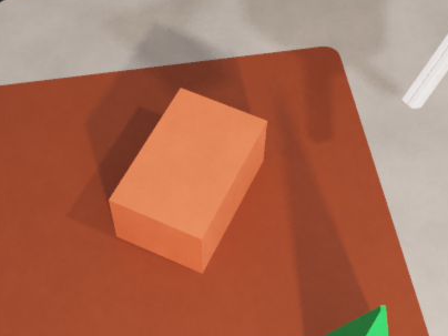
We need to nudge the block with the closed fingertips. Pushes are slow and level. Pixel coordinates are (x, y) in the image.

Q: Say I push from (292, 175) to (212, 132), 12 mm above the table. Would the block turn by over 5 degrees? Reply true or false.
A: true

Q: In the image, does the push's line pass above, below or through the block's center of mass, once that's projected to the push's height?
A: Above it

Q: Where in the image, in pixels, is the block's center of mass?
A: (191, 179)
